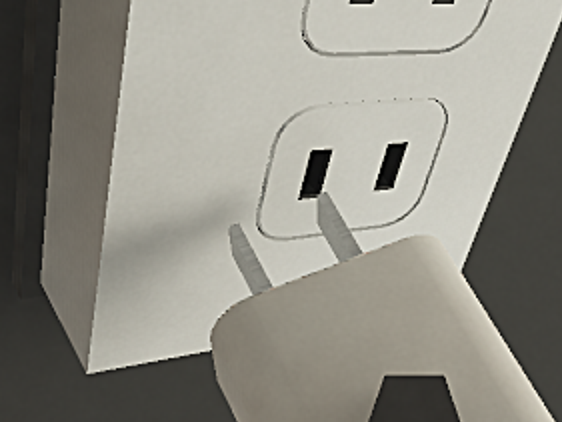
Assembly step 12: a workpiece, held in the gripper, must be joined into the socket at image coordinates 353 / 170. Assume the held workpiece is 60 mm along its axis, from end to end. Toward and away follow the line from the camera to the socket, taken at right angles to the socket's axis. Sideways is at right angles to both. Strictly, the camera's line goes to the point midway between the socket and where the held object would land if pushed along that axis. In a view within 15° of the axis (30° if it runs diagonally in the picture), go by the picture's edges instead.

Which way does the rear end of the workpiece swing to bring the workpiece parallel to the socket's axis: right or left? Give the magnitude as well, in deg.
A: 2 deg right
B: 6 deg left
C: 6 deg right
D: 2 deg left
C
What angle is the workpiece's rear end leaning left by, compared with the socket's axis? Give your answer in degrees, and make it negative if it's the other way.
6
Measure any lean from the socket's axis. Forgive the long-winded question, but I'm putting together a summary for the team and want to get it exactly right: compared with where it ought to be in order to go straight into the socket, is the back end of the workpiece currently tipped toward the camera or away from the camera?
Away
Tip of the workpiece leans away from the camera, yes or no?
No
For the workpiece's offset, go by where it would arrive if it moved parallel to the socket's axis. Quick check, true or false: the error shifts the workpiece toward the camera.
True
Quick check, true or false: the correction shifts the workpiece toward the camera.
False
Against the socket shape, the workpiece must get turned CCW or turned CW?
CW
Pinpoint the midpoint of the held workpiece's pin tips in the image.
(278, 221)
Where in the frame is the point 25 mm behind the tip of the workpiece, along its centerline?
(359, 367)
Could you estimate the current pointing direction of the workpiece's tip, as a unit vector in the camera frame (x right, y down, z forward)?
[-0.46, -0.79, 0.40]
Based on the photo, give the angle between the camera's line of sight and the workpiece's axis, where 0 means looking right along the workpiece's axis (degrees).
56 deg
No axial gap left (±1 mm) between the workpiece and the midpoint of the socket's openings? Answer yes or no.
No
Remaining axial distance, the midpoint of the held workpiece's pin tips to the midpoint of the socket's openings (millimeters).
5.9 mm
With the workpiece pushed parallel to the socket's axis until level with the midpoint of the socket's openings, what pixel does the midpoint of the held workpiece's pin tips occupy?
(259, 195)
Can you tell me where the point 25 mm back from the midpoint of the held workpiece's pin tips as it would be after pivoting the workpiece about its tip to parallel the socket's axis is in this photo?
(367, 346)
